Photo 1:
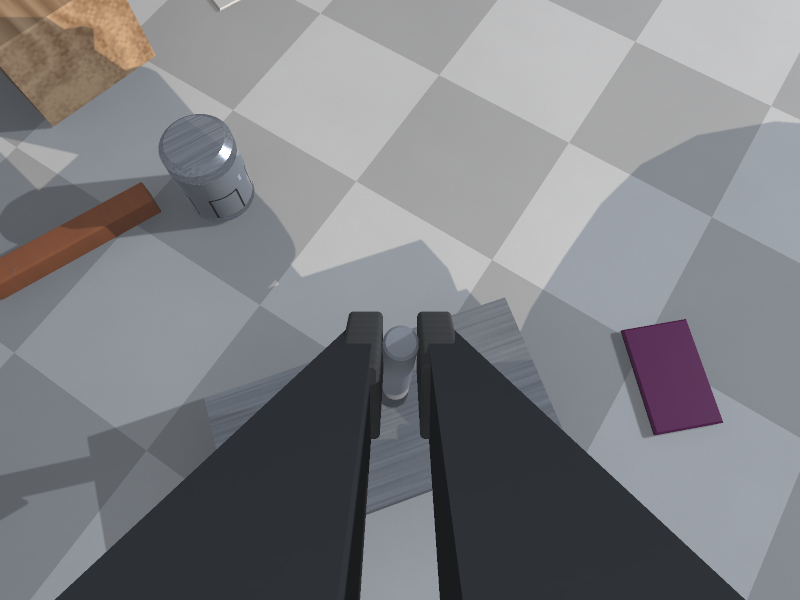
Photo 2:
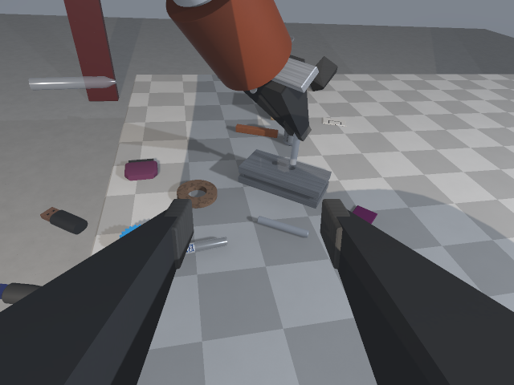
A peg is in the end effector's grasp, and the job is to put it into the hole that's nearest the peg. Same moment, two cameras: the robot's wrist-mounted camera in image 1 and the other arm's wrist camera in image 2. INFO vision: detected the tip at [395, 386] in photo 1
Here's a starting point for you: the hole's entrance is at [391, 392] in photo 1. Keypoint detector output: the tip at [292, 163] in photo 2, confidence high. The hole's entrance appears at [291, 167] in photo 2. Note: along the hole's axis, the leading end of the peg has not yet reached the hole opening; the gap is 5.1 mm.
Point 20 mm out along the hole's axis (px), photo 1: [390, 374]
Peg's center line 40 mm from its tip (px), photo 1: [400, 350]
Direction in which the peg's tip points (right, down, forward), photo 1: [-0.03, 0.31, 0.95]
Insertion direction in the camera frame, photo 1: [0.00, 0.35, 0.94]
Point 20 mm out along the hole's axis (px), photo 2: [293, 150]
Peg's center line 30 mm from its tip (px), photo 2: [296, 138]
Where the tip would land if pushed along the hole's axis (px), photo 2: [292, 168]
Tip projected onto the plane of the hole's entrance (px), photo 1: [395, 391]
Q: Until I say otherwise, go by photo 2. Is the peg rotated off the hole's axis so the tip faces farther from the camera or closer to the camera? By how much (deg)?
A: Farther, 3°
